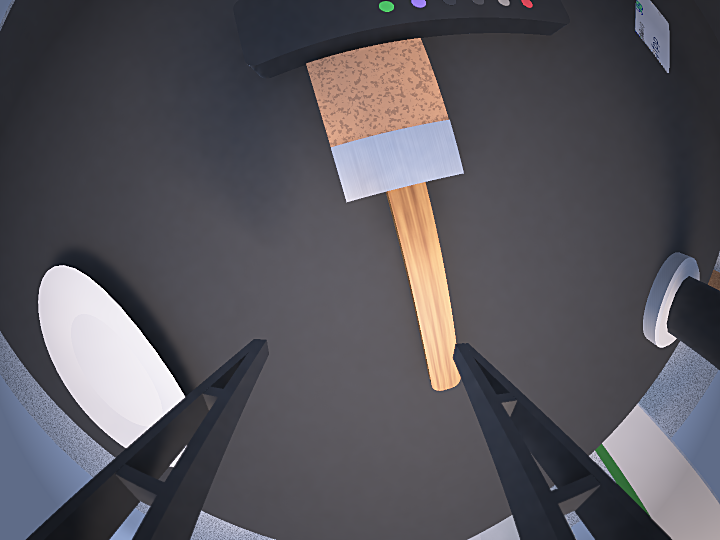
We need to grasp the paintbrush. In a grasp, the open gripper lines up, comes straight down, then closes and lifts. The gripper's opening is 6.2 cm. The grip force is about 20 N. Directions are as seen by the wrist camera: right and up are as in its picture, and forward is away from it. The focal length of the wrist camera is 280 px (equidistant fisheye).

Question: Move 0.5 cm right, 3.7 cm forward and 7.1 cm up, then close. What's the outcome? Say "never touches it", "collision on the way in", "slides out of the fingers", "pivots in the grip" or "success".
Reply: collision on the way in

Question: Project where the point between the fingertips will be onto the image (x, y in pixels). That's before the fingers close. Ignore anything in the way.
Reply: (370, 173)

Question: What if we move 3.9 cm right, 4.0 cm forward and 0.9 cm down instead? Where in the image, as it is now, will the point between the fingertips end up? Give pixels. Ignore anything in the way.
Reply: (442, 344)

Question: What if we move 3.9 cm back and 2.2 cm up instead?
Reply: (361, 292)

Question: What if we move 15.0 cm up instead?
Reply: (360, 2)
